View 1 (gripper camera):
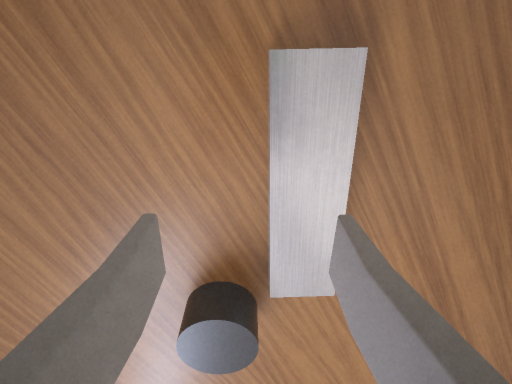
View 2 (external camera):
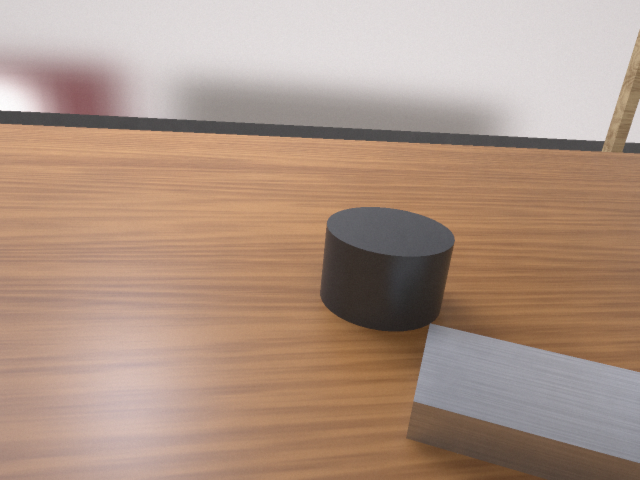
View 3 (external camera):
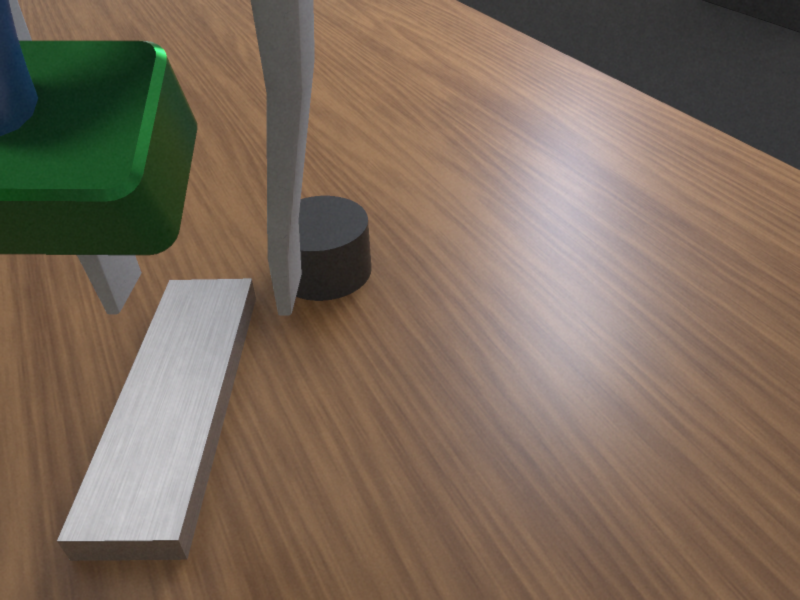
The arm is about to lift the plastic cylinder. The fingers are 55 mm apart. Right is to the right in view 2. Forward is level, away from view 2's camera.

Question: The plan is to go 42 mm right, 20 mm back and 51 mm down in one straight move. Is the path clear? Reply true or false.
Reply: true
